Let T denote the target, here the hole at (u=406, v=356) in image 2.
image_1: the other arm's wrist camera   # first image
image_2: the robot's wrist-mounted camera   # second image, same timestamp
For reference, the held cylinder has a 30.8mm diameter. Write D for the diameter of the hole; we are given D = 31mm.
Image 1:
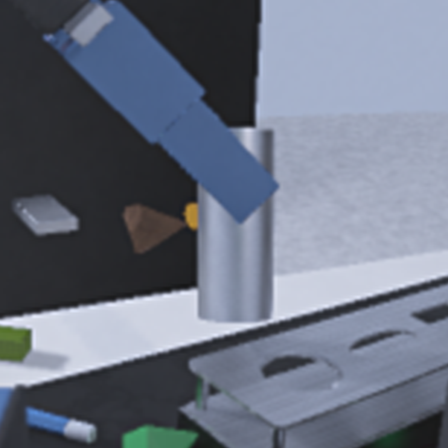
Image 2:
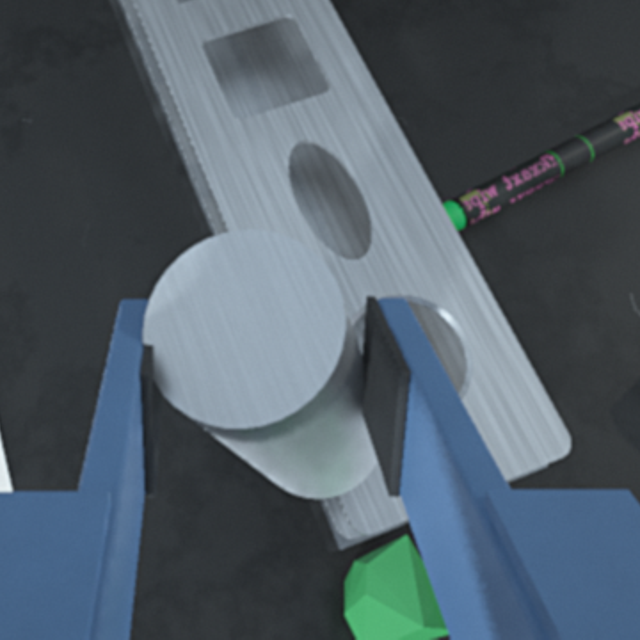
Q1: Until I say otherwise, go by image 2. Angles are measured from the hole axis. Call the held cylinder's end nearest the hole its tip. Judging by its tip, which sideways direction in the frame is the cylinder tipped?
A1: Right

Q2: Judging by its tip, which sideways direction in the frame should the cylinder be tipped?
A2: Left

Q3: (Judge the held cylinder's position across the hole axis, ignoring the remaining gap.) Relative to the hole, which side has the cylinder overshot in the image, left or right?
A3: Left

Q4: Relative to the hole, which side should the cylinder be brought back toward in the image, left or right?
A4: Right

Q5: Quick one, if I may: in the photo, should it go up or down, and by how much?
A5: Up, 20.2 mm

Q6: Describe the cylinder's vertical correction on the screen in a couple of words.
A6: Move it up

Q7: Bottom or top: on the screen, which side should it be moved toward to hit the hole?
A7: top

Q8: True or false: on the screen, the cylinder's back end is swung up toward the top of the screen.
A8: True

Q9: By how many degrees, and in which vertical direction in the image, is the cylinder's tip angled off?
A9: 2° down
